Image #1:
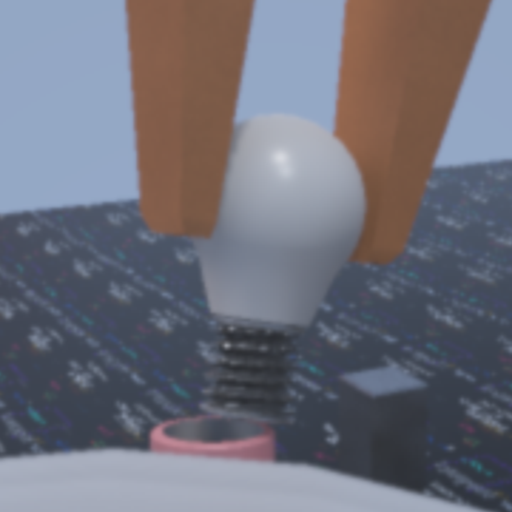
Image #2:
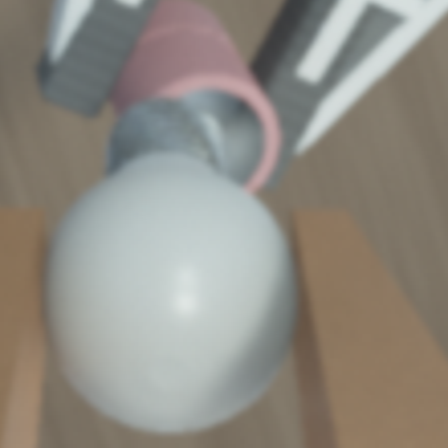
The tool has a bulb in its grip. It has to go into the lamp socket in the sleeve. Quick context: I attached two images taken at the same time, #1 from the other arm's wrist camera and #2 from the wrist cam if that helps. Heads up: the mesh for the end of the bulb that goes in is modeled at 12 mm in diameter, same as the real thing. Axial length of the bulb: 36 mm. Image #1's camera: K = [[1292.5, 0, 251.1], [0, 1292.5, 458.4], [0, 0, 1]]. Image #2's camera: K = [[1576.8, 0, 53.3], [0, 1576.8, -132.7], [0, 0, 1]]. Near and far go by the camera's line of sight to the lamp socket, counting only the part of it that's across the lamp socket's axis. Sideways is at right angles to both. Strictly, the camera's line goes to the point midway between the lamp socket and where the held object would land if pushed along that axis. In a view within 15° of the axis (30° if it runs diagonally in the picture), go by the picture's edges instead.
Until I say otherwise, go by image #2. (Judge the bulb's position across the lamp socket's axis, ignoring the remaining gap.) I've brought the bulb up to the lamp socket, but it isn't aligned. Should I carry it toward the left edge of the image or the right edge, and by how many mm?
The right edge, 3.6 mm

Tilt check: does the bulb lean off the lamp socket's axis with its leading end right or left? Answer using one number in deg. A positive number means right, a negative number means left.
+10

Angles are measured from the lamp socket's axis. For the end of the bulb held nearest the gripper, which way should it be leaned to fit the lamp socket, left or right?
right

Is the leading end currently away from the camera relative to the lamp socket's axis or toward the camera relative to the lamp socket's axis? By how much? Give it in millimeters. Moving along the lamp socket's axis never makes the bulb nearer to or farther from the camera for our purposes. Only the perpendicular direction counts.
toward, 2.3 mm

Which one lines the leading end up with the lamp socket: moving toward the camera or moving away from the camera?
away
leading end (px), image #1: [247, 416]
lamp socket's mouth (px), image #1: [212, 430]
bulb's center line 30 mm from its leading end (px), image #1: [280, 168]
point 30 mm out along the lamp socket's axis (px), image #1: [211, 178]
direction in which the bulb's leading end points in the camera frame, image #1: [-0.13, 0.98, 0.14]
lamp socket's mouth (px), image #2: [205, 146]
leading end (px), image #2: [166, 147]
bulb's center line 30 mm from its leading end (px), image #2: [168, 326]
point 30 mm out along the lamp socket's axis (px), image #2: [280, 303]
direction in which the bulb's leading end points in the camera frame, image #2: [0.06, -0.31, 0.95]
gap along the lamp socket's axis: 1.4 mm
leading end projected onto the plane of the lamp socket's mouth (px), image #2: [164, 141]
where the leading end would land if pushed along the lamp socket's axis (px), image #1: [247, 428]
